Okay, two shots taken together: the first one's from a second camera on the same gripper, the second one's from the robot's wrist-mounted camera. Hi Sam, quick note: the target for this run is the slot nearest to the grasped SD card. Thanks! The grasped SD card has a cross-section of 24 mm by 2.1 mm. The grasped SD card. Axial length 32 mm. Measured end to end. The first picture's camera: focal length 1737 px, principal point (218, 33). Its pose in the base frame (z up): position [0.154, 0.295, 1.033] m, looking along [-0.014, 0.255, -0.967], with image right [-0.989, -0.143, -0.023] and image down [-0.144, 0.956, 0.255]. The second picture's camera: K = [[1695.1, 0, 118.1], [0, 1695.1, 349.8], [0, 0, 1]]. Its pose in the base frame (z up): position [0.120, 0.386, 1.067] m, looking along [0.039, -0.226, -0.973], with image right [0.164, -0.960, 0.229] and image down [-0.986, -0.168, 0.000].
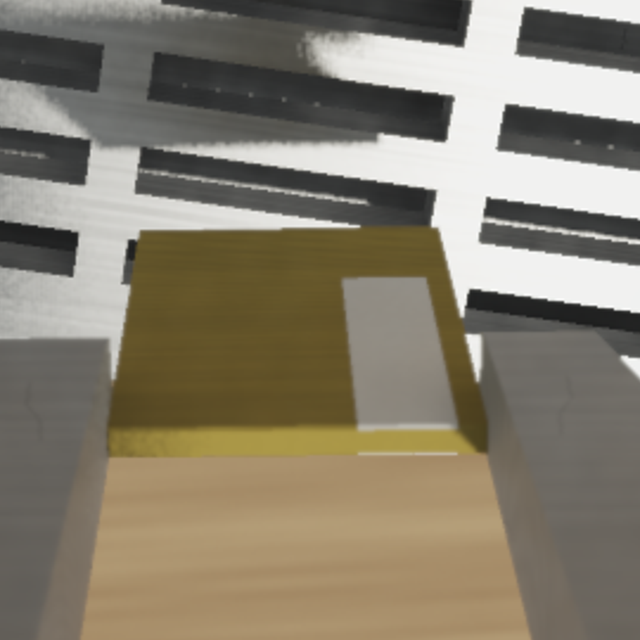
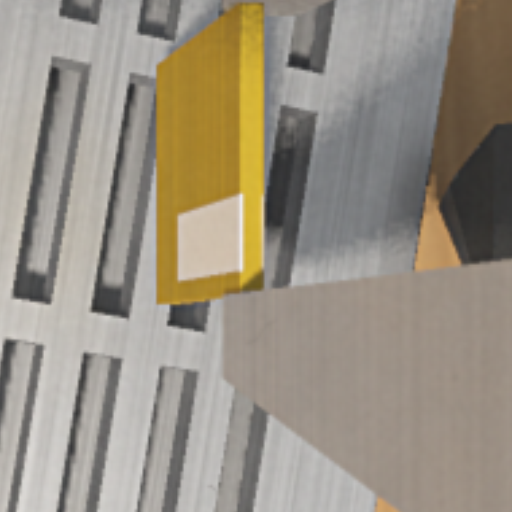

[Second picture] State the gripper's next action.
Twist the grasped SD card 10 deg clockwise, as seen from its rear end. Then push it straight in.
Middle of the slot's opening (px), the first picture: (285, 191)
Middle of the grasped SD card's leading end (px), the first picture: (288, 239)
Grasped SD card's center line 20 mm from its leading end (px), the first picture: (293, 354)
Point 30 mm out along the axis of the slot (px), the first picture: (291, 336)
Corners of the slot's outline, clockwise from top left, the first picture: (140, 146), (438, 189), (429, 236), (133, 193)
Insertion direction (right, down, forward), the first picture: [0.02, -0.25, 0.97]
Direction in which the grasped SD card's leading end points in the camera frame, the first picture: [0.02, -0.29, 0.96]
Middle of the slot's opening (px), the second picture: (129, 195)
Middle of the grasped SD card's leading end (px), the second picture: (165, 185)
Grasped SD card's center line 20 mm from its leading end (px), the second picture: (215, 163)
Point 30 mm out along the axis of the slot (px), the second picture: (207, 166)
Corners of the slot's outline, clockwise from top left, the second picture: (129, 72), (168, 80), (129, 319), (89, 311)
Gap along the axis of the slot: 13 mm
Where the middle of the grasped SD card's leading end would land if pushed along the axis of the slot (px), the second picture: (135, 196)
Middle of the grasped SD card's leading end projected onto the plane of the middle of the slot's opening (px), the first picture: (286, 184)
